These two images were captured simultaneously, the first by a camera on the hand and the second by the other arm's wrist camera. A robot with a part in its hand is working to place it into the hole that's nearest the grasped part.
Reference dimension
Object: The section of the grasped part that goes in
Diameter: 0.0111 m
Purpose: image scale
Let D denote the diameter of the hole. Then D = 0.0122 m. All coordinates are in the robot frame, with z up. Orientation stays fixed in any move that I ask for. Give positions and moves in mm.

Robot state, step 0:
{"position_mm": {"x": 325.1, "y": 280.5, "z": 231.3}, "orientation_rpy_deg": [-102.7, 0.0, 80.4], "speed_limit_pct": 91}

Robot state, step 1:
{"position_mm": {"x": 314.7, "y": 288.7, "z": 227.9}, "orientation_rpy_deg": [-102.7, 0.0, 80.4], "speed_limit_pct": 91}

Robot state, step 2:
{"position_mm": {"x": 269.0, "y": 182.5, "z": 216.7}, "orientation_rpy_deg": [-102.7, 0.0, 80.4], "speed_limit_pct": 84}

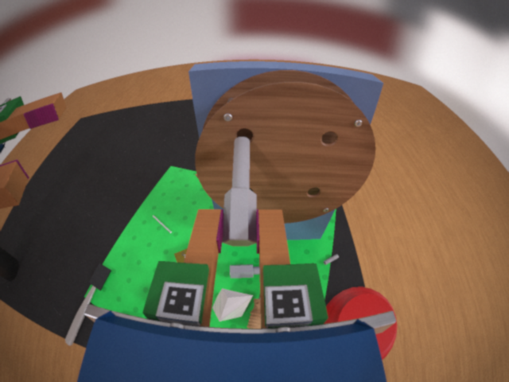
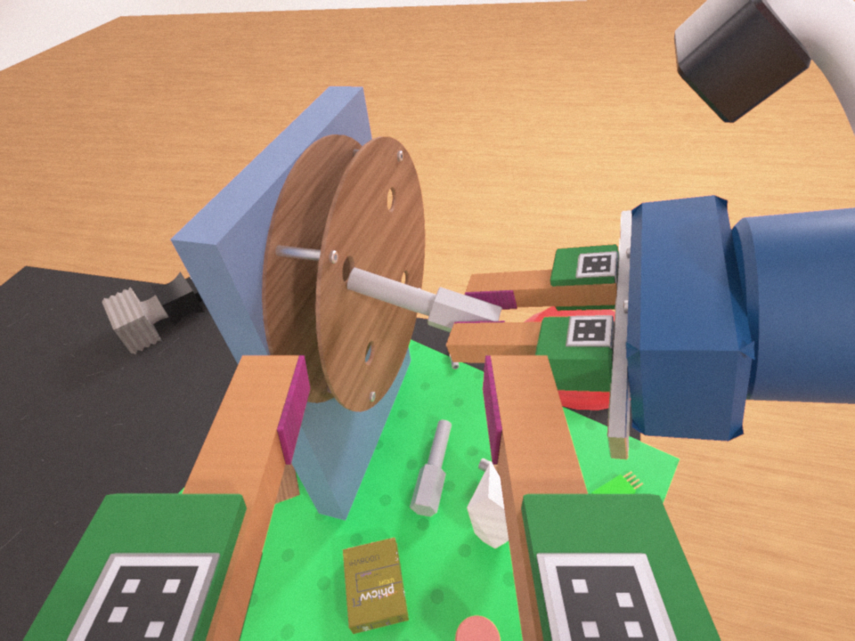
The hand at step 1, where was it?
{"x": 314.7, "y": 288.7, "z": 227.9}
